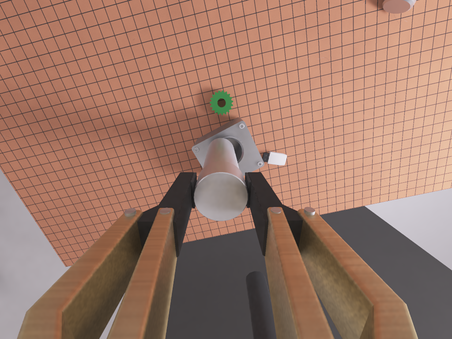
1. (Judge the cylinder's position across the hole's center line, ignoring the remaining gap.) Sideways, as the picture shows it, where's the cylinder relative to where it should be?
Too far left
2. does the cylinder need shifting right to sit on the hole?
yes
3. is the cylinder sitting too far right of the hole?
no
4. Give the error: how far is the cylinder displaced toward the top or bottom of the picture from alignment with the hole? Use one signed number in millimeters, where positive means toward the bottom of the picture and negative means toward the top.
-4.0 mm
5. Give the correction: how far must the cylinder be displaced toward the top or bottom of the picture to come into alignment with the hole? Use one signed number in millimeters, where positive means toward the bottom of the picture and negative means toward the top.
+4.0 mm
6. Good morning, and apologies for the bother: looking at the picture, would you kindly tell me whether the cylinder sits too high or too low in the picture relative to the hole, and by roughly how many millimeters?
Too high, by 4.0 mm
